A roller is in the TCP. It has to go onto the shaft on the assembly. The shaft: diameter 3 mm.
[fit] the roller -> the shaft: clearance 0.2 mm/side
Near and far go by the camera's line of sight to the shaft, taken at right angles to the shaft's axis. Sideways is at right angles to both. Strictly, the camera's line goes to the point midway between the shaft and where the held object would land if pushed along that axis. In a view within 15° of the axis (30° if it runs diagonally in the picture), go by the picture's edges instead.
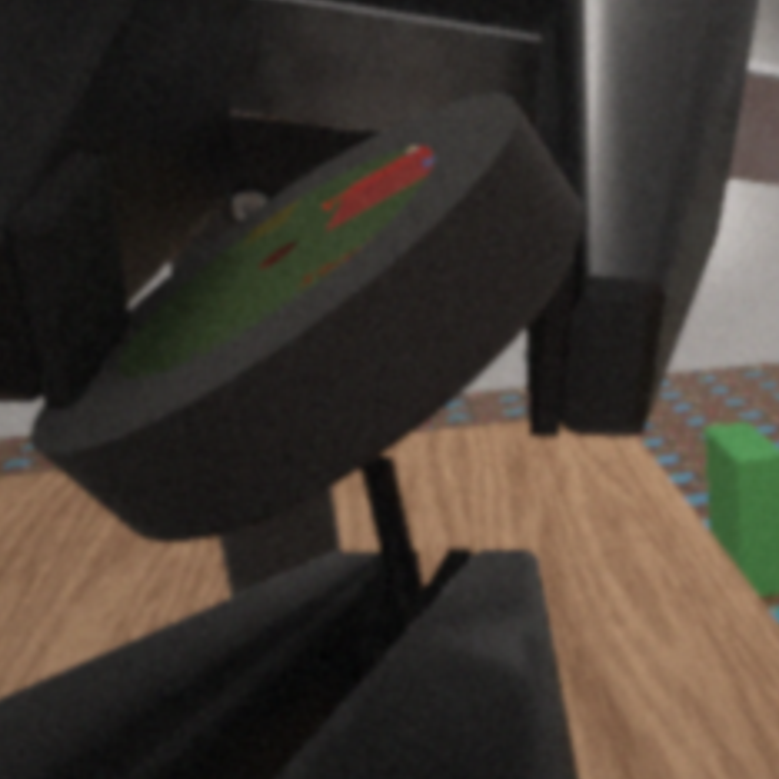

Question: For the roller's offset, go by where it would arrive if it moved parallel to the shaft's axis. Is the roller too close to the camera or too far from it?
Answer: Too close
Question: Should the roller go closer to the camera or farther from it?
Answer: Farther
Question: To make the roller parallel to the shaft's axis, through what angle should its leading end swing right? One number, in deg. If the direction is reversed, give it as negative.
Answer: -27
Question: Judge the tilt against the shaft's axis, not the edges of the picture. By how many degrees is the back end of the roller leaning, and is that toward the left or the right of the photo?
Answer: 27°, toward the left.
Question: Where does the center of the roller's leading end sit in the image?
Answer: [361, 350]
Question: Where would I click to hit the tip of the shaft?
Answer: [376, 463]
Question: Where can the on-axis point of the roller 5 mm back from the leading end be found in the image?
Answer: [318, 301]
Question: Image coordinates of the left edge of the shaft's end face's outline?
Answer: [359, 466]
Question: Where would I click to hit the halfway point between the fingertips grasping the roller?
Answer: [314, 344]
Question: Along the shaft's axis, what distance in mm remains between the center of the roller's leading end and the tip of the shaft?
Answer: 12.4 mm
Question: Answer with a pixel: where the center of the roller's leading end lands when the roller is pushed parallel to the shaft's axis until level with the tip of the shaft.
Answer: [391, 485]
